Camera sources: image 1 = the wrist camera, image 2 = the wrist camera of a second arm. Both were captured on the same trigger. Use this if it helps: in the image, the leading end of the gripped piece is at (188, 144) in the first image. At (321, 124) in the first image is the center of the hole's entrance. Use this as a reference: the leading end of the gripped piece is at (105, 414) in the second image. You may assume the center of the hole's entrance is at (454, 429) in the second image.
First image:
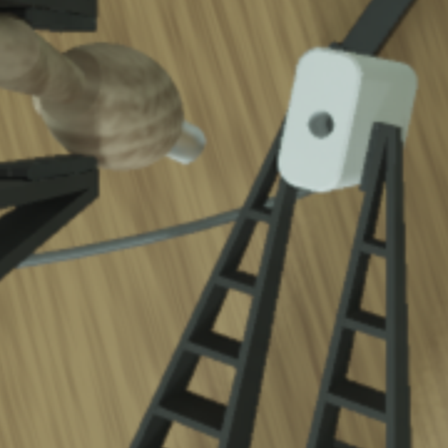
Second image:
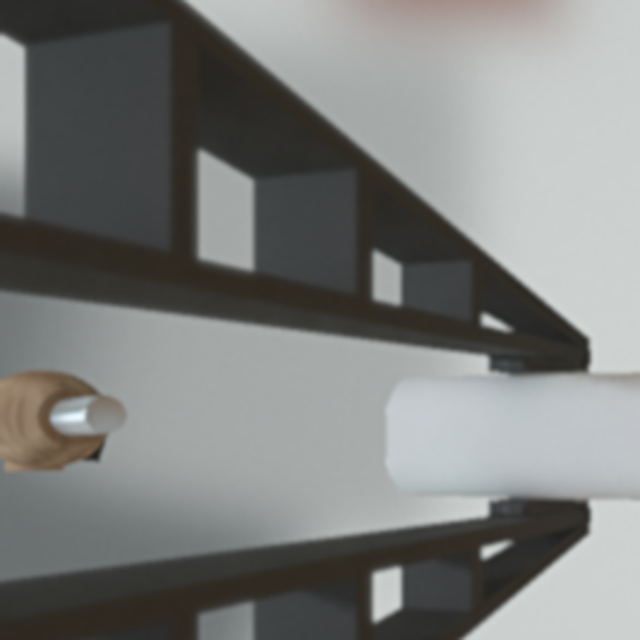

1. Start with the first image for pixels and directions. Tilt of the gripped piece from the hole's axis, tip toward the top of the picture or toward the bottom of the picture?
down
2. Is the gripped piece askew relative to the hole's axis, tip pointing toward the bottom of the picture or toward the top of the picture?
down
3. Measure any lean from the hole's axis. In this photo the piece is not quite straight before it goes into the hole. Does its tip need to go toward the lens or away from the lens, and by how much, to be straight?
Toward the lens, 2°
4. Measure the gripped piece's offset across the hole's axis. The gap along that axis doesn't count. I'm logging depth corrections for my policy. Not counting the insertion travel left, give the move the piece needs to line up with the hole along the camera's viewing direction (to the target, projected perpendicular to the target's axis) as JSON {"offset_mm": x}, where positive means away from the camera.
{"offset_mm": 1.8}
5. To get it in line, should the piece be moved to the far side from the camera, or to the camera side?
To the far side from the camera, 1.8 mm.
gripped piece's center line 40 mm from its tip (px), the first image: (28, 64)
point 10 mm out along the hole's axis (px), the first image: (303, 125)
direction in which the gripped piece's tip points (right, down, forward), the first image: [0.35, 0.27, 0.90]
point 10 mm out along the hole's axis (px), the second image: (392, 429)
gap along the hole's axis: 60.0 mm
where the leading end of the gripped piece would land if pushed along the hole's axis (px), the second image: (444, 411)
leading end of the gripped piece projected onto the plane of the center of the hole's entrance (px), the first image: (329, 136)
